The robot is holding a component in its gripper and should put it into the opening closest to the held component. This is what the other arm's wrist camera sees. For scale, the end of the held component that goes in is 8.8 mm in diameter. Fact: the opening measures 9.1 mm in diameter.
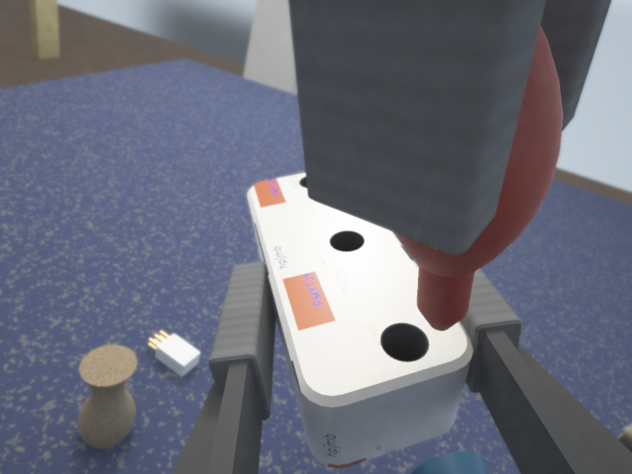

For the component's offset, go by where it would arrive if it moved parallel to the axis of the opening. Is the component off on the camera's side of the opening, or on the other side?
the camera's side
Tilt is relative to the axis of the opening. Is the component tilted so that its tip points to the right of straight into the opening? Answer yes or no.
yes
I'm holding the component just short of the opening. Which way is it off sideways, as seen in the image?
Right.
